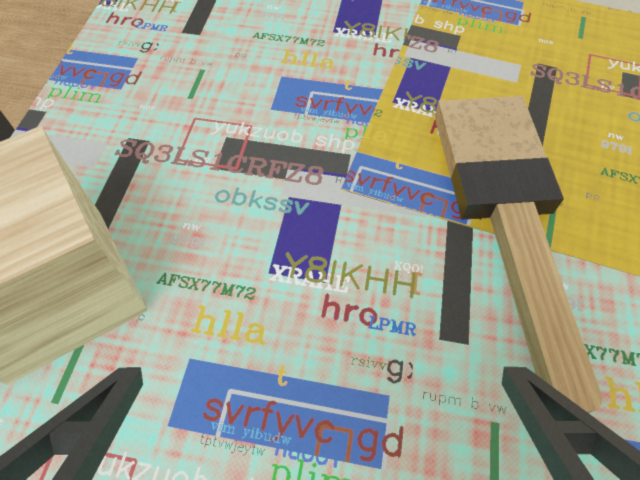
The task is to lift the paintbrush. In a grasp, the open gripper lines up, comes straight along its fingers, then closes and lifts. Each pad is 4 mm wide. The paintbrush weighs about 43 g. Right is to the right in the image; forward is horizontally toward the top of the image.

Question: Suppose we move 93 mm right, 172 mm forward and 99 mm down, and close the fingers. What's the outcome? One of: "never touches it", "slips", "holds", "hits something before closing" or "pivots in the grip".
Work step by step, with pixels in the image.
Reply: Open fingertips: [420, 116] and [558, 116]
Their height above the table: 7 mm
Way in: clear.
The fingers overlap it by 10 mm from their tips.
Width at the pads: 46 mm
Once gripped, the pads press on it head-on.
Weight: about 43 g
Center of mass: [509, 204]
The pads can hold that.
Answer: holds

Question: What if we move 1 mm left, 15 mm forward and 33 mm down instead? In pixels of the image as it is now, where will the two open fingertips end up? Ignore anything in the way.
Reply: [184, 354] and [454, 353]

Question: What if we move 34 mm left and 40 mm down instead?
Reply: [62, 416] and [335, 416]

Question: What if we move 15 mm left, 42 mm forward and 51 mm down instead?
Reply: [167, 294] and [390, 294]

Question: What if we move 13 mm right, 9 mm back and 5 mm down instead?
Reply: [204, 427] and [566, 427]

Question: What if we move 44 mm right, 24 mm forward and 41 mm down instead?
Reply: [341, 334] and [591, 334]

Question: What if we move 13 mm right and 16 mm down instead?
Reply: [217, 394] and [537, 394]

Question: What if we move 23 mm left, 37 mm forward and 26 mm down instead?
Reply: [113, 273] and [372, 273]

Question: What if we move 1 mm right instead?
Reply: [148, 375] and [508, 375]
